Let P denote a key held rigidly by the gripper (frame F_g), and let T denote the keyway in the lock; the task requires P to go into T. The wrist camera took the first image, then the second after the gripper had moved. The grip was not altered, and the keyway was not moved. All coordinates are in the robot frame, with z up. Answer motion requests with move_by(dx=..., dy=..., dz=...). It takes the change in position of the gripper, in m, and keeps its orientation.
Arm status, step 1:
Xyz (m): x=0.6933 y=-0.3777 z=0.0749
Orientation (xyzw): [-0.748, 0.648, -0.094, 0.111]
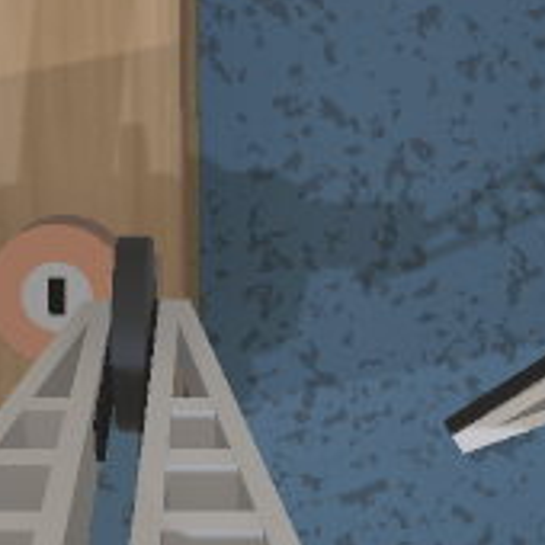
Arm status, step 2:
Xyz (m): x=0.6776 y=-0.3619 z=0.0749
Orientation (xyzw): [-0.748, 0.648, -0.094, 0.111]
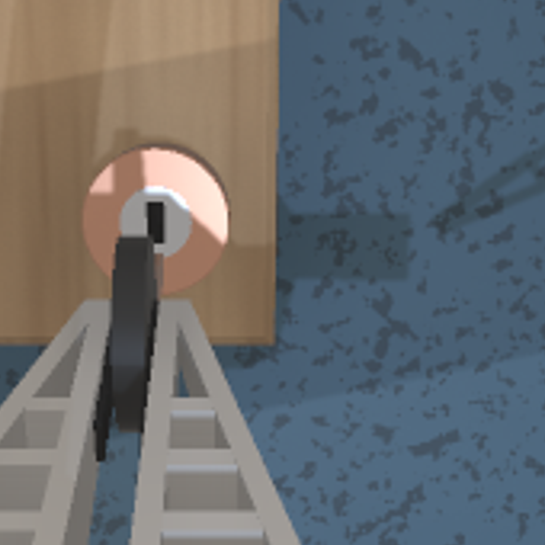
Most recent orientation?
[-0.748, 0.648, -0.094, 0.111]
